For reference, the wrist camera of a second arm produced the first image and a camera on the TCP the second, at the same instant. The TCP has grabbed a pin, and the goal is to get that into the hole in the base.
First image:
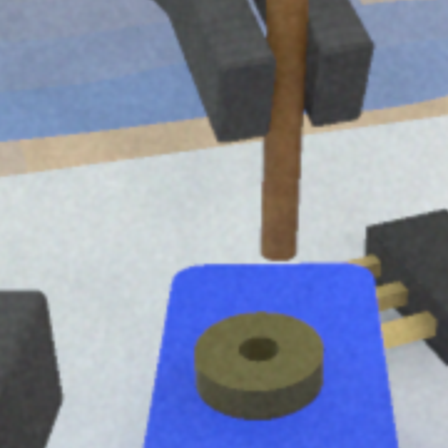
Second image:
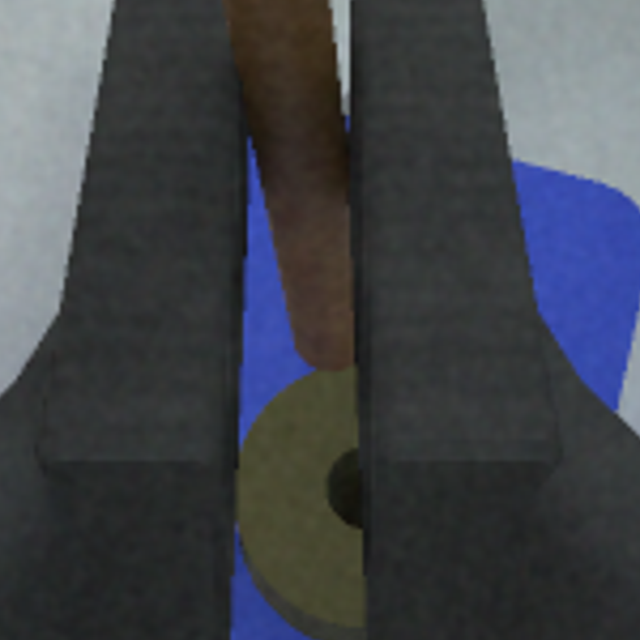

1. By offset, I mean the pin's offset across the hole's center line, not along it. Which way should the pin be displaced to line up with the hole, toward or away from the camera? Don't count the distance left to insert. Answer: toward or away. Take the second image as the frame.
toward
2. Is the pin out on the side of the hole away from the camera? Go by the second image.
Yes
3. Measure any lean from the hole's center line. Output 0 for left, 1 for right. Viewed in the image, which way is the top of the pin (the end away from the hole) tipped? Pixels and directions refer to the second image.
0
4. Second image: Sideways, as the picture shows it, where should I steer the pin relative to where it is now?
Further right
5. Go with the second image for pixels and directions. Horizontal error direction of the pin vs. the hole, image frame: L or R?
L
